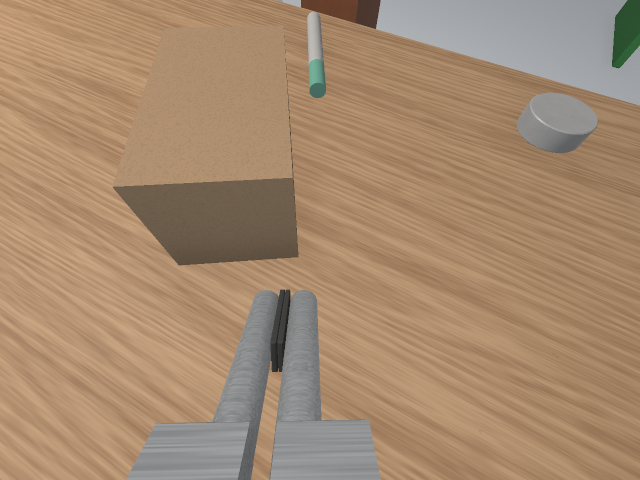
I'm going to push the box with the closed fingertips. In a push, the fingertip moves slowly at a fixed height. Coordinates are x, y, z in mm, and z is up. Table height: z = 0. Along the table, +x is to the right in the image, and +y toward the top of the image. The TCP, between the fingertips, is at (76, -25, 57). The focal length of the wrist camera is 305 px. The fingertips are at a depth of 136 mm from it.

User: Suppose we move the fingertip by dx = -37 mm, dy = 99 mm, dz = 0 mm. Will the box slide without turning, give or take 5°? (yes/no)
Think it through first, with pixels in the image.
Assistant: The push goes from (285, 301) to (234, 143).
In the image, it goes mostly up.
The center of mass is at (232, 143). Projected to the push's height, it's at (226, 122).
The push's line passes through the center of mass.
Pushing up, through the center of mass, slides it with almost no turn.
Answer: yes
